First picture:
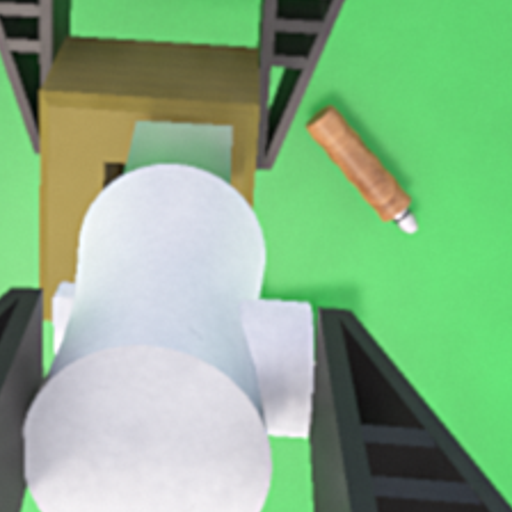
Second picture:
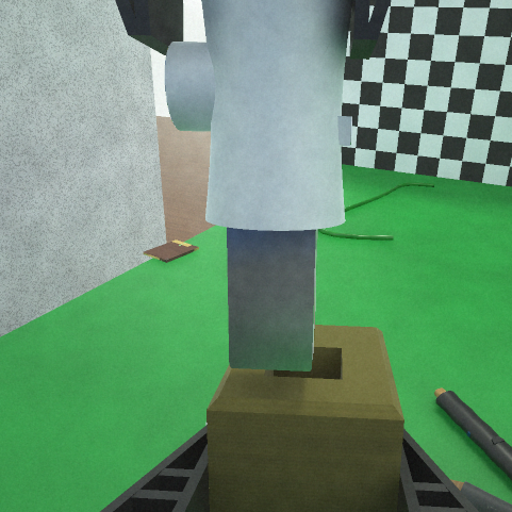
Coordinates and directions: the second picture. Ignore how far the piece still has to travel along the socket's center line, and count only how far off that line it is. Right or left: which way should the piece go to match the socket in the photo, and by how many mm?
Right, 4.8 mm

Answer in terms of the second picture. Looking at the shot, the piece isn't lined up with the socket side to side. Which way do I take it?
Right

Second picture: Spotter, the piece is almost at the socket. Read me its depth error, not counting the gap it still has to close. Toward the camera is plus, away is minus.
+8.8 mm
